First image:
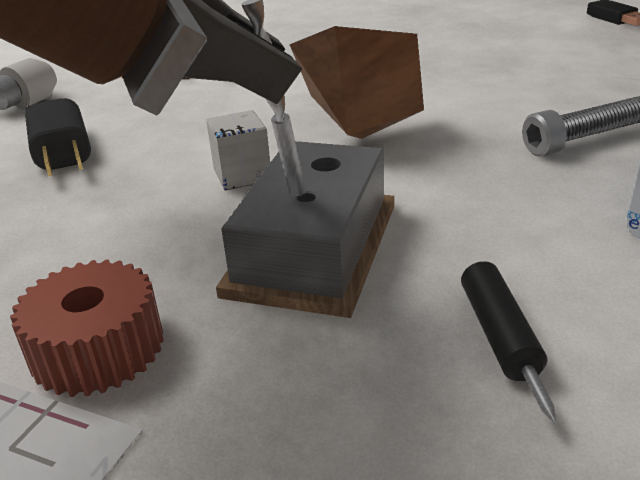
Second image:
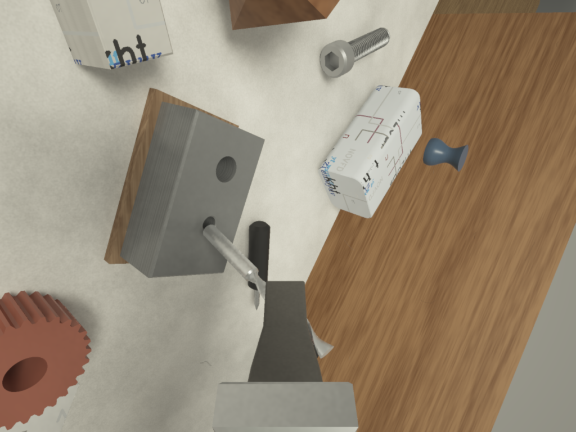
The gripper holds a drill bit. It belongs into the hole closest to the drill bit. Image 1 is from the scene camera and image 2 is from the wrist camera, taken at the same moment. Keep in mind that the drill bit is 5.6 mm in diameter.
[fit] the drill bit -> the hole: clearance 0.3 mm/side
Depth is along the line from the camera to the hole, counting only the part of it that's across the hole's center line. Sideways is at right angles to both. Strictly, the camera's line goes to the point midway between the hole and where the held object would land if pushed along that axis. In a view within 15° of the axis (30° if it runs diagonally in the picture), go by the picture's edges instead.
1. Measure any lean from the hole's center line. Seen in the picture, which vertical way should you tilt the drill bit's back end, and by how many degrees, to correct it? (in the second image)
Up, 13°
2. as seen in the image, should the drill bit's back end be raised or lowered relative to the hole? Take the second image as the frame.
it should be raised.
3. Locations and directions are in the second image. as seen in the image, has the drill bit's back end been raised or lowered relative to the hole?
it's been lowered.
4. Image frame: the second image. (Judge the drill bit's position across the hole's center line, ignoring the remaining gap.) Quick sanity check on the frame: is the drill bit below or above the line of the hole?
Below
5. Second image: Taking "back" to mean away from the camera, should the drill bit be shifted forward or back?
back
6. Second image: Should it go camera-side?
No.
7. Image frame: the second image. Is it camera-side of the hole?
Yes.
